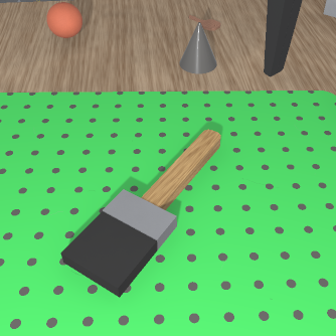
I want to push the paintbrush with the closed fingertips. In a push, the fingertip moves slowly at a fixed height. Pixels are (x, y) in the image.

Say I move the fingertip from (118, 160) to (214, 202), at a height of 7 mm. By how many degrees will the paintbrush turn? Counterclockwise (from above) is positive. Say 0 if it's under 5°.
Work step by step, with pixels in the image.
In the image, it goes mostly right.
The center of mass is at (147, 210).
The push's line passes above the center of mass.
Pushing right, above the center of mass, turns it clockwise.
Answer: -35
